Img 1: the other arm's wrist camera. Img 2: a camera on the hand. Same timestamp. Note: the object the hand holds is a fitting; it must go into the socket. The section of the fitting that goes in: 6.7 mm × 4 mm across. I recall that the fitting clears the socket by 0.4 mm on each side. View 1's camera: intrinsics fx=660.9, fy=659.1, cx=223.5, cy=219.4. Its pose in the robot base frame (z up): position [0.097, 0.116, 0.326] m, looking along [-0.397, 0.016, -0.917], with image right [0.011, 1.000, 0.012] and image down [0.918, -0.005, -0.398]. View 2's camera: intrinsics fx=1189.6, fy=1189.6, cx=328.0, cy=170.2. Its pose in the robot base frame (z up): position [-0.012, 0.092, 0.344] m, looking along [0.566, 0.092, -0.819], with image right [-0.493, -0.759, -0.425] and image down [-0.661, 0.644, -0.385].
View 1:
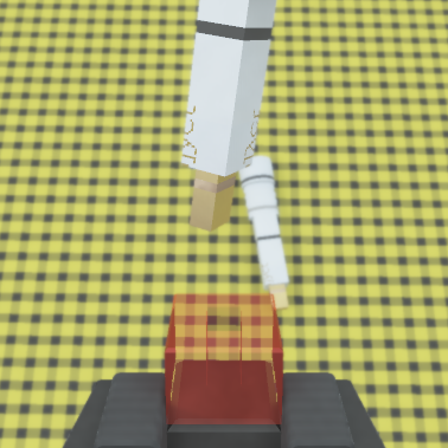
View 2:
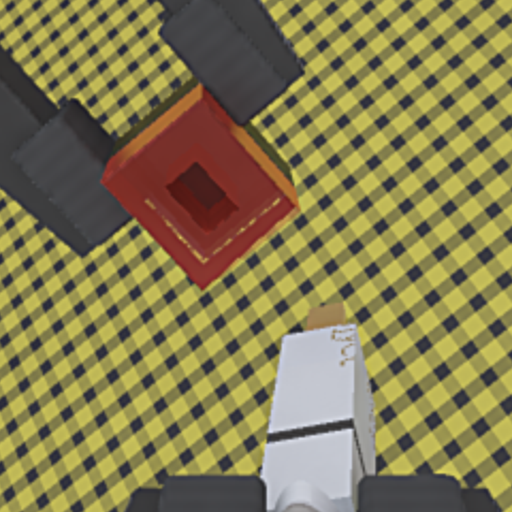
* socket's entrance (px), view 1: (224, 318)
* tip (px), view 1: (209, 223)
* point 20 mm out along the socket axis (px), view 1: (224, 182)
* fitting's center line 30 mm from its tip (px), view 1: (233, 40)
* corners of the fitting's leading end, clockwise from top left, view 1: (189, 225), (208, 215), (229, 221), (210, 232)
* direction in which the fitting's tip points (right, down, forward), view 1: [-0.13, 0.93, 0.34]
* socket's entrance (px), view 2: (201, 198)
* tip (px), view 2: (332, 330)
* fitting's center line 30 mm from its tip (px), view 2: (322, 470)
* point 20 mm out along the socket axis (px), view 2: (199, 250)
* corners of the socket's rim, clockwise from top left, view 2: (164, 187), (196, 161), (238, 208), (207, 234)
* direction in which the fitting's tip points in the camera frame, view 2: [0.03, -0.30, 0.95]
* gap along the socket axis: 7.6 mm
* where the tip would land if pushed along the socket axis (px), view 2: (326, 307)
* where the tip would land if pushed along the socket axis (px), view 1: (209, 265)
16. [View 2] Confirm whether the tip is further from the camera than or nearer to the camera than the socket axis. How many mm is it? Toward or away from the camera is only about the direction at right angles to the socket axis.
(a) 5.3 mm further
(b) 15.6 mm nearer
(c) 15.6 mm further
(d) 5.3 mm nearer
c
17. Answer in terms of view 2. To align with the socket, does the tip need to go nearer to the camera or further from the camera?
nearer
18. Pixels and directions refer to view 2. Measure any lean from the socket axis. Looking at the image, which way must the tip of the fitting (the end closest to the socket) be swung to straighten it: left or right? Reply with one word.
left
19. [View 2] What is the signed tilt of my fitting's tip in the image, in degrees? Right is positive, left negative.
7°
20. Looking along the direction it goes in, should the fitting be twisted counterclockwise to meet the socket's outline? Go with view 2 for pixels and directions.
Yes.
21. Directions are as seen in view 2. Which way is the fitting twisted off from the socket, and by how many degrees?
Clockwise, 27°
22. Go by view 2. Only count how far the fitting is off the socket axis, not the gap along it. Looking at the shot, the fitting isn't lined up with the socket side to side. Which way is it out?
Right
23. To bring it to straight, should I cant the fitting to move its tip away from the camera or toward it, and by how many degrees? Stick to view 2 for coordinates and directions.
Tip away from the camera, 2°
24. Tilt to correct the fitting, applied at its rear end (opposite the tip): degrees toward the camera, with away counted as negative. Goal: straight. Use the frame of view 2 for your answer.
2°
